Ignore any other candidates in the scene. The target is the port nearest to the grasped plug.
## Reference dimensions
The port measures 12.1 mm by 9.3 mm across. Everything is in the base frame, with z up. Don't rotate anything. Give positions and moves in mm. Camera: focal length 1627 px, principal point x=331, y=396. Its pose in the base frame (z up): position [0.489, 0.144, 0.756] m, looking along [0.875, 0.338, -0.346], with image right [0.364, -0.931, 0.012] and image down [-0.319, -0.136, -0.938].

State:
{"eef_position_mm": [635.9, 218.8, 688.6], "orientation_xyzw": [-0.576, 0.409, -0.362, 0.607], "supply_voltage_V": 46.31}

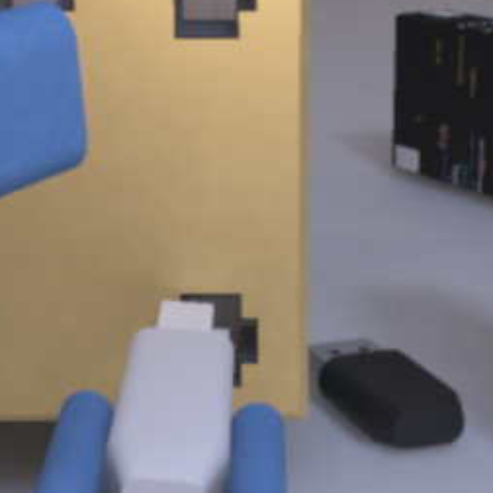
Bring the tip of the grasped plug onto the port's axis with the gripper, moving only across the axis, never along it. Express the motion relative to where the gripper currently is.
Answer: [1.3, -3.0, -0.2]
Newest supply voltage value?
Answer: 46.31 V
